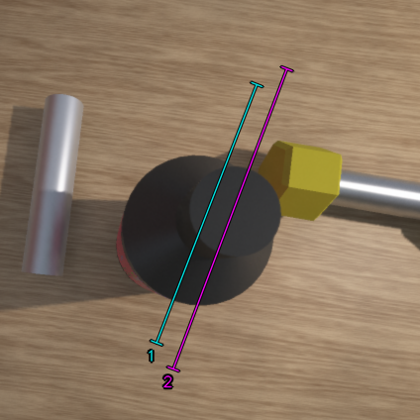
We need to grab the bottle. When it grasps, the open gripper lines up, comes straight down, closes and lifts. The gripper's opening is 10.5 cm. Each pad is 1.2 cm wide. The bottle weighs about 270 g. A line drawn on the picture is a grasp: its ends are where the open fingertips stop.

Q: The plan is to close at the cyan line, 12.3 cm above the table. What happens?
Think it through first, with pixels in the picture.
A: Open fingertips: (156, 342) and (256, 84)
Way in: clear.
The fingers overlap it by 2.2 cm from their tips.
Width at the pads: 2.7 cm
Once gripped, the pads press on it head-on.
Weight: about 270 g
Center of mass: (178, 237), 0.3 cm horizontally from the middle of where it's gripped
The pads can hold that.
Answer: It's held firmly, and lifts cleanly.
